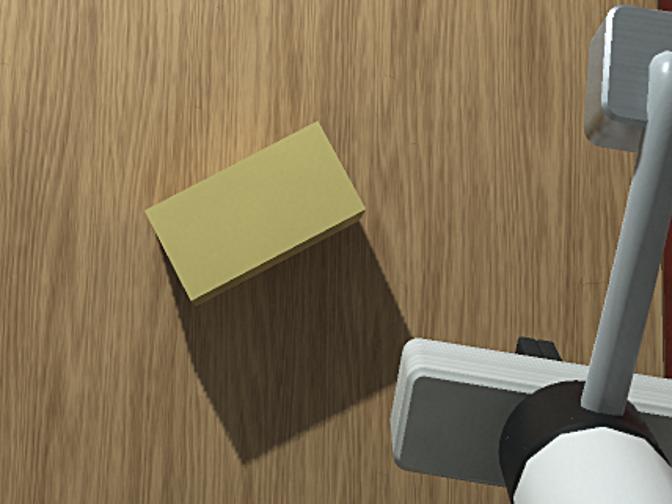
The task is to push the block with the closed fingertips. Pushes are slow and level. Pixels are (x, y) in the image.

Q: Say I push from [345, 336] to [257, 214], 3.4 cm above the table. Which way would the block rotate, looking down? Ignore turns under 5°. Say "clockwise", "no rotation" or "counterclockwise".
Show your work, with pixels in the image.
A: In the image, it goes mostly up.
The center of mass is at [255, 215].
The push's line passes through the center of mass.
Pushing up, through the center of mass, slides it with almost no turn.
Answer: no rotation
